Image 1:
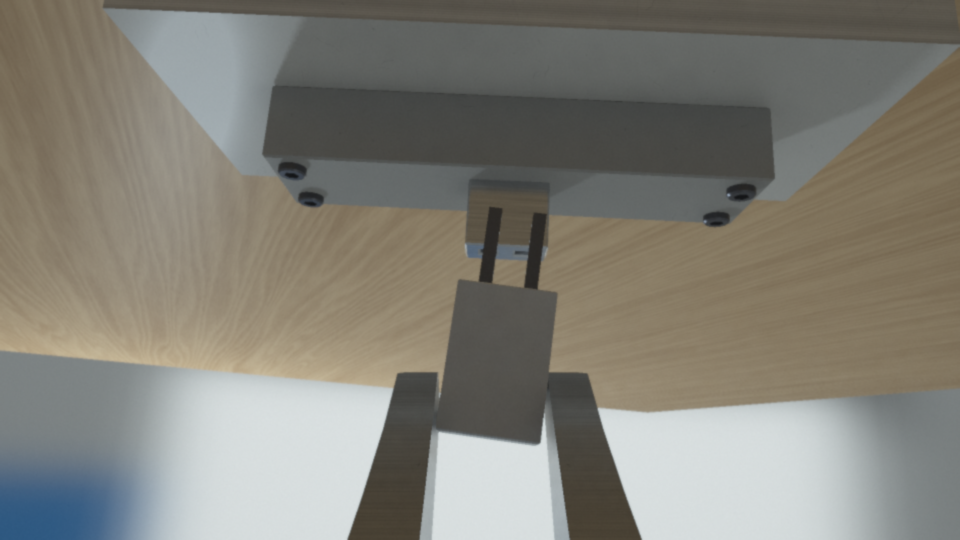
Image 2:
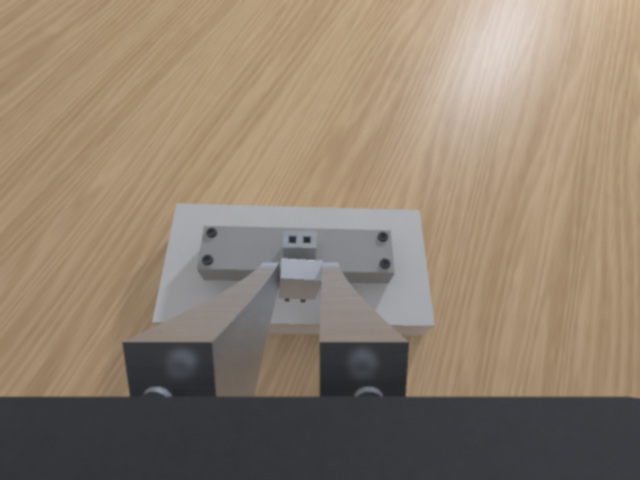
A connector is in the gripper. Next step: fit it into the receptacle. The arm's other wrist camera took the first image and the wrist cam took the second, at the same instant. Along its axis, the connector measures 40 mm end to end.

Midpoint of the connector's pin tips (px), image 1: (517, 212)
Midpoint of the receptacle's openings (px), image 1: (505, 253)
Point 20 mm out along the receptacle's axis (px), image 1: (501, 338)
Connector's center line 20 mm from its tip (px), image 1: (503, 320)
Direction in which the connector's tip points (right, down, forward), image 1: [0.14, -0.95, 0.27]
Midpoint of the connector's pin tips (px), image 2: (294, 299)
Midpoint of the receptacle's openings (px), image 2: (299, 239)
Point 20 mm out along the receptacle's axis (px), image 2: (299, 221)
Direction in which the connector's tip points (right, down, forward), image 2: [-0.14, 0.44, 0.89]
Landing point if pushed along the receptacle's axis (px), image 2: (294, 301)
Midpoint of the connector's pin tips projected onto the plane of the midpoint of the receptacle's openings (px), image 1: (518, 196)
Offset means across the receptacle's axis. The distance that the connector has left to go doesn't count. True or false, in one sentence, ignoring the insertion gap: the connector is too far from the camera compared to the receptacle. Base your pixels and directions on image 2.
False, it is not too far from the camera.
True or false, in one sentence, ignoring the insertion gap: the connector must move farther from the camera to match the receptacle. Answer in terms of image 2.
True, it must move farther from the camera.
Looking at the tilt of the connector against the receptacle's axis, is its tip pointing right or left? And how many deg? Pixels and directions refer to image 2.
Left, 4.8°
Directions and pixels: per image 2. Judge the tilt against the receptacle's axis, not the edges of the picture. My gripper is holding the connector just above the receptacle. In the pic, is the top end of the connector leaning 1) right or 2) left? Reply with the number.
1
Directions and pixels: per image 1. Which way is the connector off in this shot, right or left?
It's off to the right.
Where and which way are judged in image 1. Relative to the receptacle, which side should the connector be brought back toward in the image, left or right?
Left
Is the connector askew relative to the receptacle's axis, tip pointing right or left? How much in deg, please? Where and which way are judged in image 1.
Right, 4.8°
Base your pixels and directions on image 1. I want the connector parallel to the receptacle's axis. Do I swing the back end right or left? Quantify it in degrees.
Right, 4.8°
